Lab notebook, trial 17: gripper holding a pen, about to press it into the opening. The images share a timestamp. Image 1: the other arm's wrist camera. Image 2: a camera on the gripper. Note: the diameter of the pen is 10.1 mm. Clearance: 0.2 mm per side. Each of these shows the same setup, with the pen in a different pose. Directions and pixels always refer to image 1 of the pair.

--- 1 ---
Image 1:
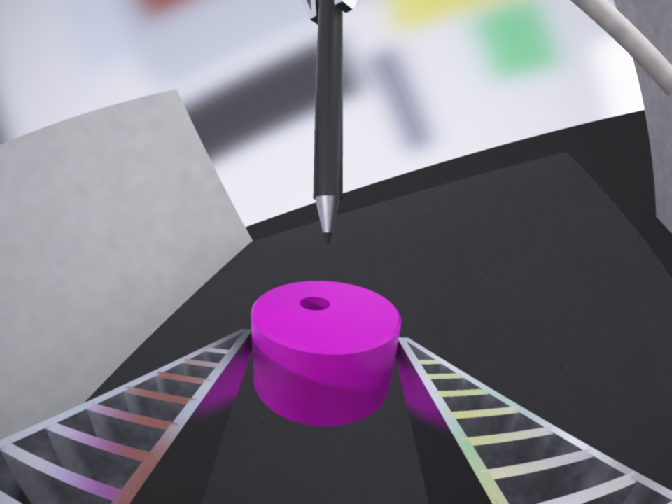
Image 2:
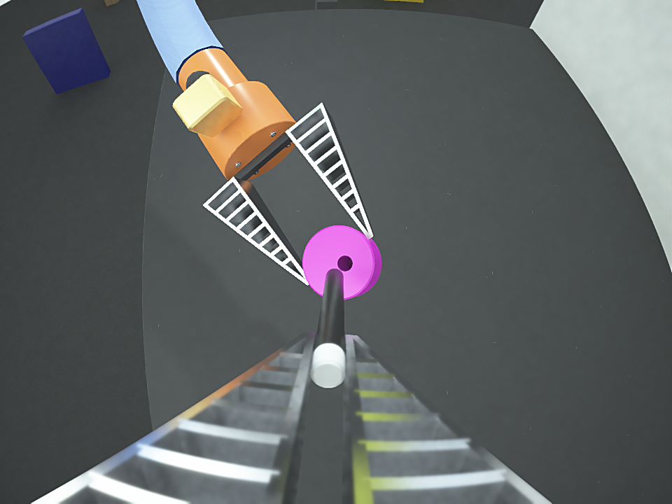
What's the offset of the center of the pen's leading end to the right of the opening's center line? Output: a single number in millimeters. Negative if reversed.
+3.0
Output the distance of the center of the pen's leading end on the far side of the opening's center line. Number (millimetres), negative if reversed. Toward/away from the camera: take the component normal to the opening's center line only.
+3.1
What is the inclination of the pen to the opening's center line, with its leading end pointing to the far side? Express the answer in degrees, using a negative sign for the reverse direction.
-22
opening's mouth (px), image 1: (314, 303)
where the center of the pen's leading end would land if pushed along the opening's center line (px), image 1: (323, 300)

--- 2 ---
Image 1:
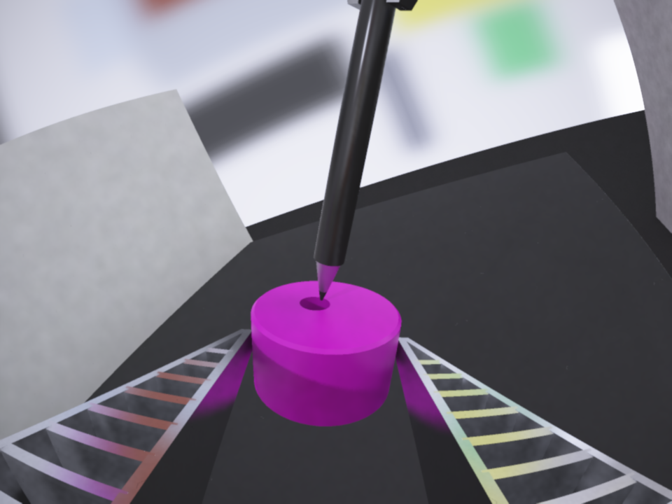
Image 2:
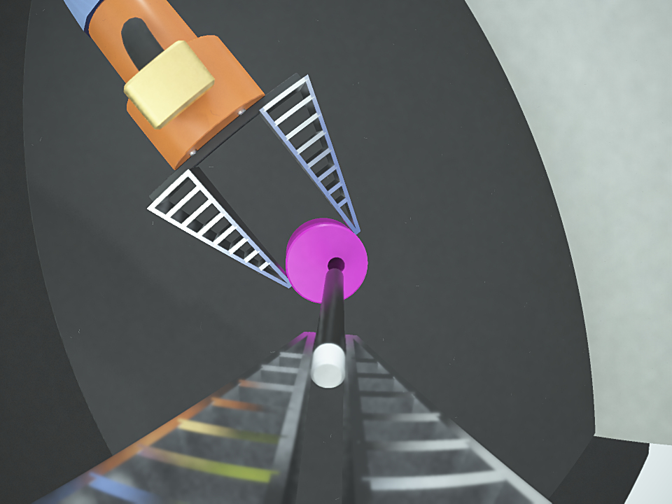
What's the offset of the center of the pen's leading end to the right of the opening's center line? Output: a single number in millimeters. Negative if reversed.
+2.1
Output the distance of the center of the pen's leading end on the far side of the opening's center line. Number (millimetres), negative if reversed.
+1.3
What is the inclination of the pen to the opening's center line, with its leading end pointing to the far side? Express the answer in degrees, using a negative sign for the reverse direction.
+6
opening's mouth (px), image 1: (314, 303)
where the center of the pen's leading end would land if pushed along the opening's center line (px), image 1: (321, 302)

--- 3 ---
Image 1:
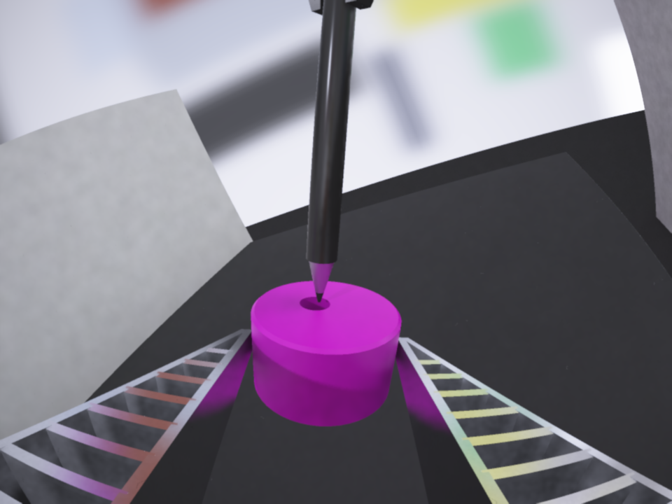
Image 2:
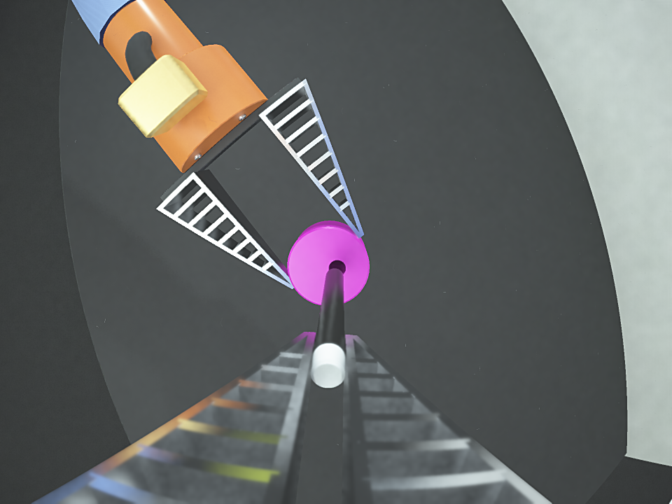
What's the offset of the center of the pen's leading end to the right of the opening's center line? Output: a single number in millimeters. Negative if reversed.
+1.4
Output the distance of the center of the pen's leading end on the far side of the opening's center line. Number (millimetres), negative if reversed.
-0.3
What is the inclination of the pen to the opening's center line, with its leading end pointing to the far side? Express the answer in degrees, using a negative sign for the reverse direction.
0
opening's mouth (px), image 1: (314, 303)
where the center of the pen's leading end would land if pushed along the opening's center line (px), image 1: (318, 304)

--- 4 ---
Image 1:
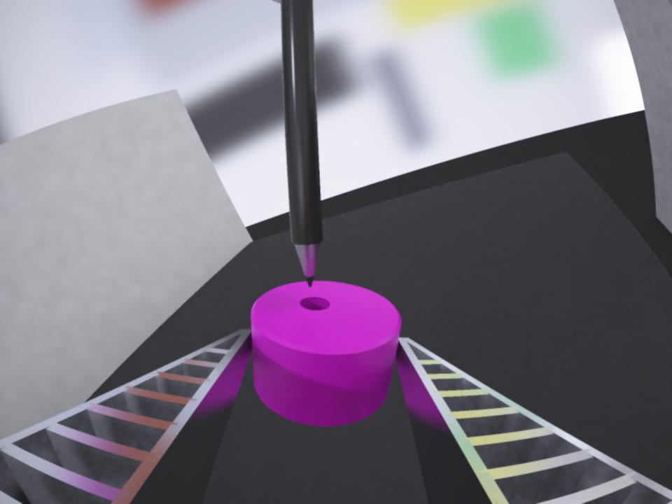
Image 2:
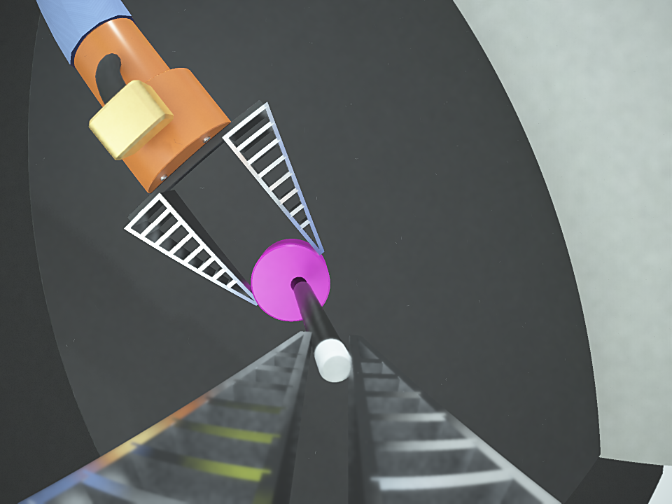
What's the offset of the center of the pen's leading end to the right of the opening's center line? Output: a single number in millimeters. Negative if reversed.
-1.9
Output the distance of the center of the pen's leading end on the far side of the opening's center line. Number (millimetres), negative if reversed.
-0.8
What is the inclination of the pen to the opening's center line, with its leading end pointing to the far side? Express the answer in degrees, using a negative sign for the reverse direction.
-2
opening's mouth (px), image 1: (314, 303)
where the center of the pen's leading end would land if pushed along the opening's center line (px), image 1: (309, 304)

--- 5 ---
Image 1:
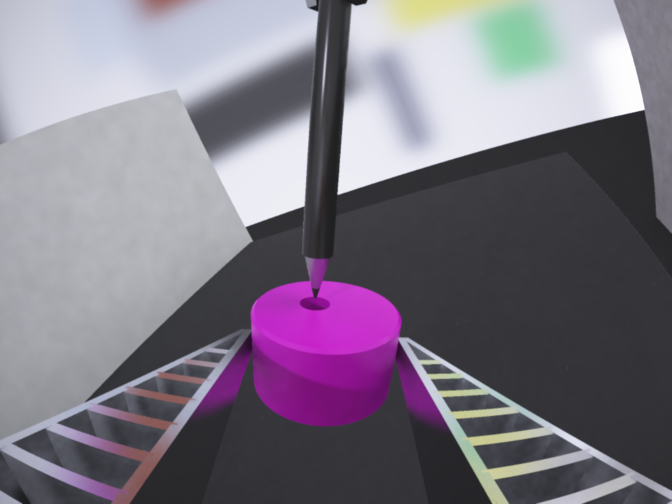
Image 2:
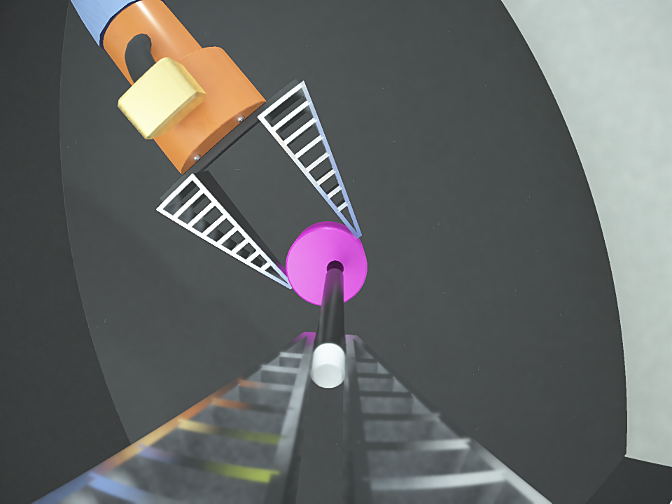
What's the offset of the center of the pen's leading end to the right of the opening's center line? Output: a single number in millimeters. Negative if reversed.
0.0
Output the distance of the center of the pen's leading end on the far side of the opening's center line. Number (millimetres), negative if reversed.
0.0
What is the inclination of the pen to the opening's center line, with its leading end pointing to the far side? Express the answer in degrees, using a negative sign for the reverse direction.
0
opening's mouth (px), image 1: (314, 303)
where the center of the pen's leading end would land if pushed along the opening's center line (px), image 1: (314, 303)
